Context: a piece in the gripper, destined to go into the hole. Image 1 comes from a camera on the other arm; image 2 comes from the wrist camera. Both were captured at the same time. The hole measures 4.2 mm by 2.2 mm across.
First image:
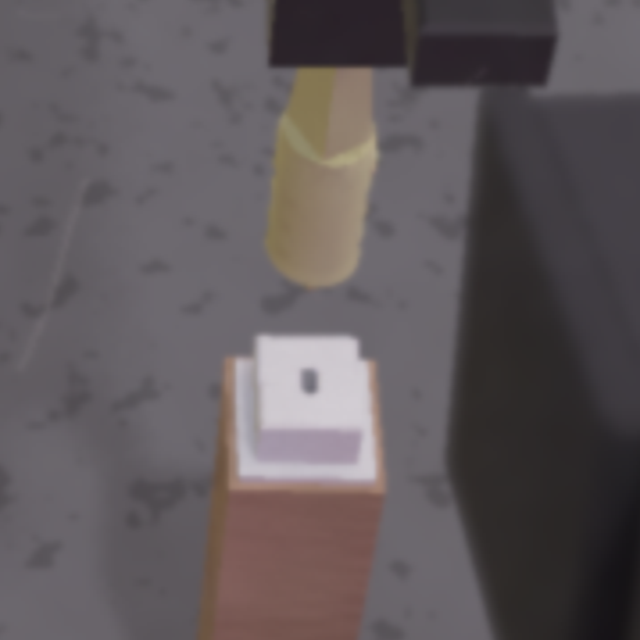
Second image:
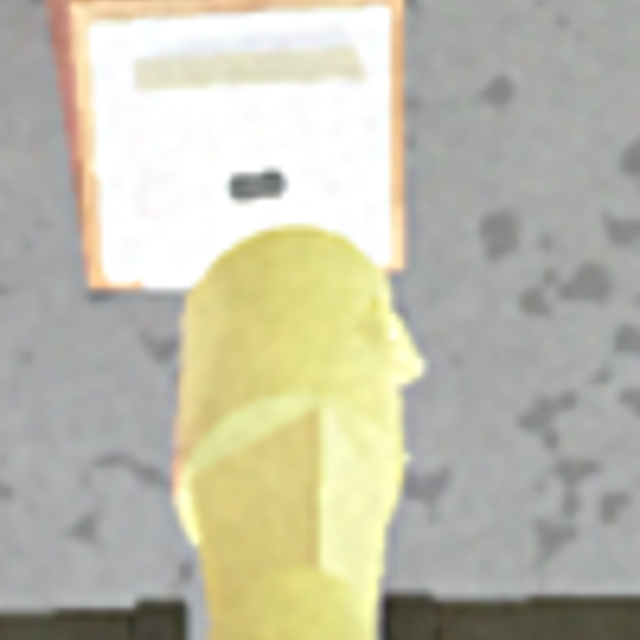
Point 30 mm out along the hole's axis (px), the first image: (334, 203)
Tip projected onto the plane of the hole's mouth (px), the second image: (248, 156)
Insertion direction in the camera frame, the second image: [-0.12, -0.57, 0.81]
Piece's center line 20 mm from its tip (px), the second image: (287, 429)
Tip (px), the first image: (307, 277)
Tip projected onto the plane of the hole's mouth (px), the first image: (293, 383)
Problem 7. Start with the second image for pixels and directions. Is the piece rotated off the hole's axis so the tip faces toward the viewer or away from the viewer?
Away
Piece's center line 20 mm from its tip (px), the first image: (322, 166)
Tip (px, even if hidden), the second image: (285, 273)
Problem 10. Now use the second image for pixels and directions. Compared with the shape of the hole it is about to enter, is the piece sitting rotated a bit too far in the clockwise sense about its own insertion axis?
No
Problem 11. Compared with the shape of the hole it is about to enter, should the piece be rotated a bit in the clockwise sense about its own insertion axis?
Yes
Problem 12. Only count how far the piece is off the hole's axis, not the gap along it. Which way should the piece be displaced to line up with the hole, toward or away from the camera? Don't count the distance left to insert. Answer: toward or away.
away
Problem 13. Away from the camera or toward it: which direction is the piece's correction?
Away from the camera.
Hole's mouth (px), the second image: (257, 186)
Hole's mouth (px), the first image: (309, 380)
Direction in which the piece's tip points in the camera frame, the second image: [-0.01, -0.56, 0.83]
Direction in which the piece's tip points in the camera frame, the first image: [0.02, 0.55, 0.83]
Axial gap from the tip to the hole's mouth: 18.4 mm
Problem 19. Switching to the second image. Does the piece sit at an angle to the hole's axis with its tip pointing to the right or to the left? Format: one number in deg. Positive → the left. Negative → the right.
-6
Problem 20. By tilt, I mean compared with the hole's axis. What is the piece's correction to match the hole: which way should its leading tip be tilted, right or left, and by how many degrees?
Left, 6 degrees
